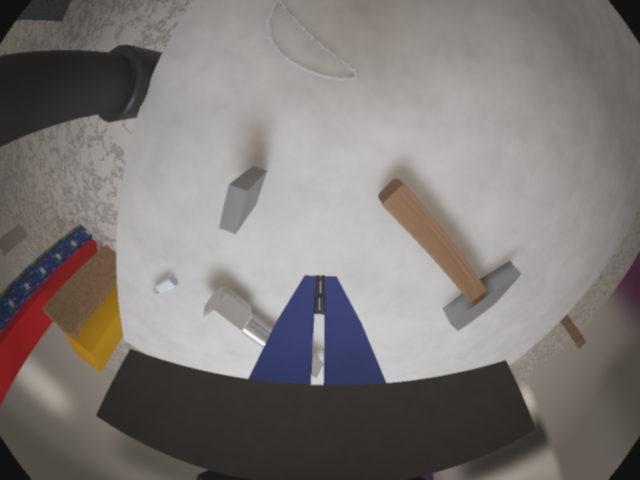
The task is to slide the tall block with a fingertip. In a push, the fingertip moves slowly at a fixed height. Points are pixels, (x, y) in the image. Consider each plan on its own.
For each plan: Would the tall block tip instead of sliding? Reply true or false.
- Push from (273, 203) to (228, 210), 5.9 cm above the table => true
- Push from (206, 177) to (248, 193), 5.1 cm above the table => true
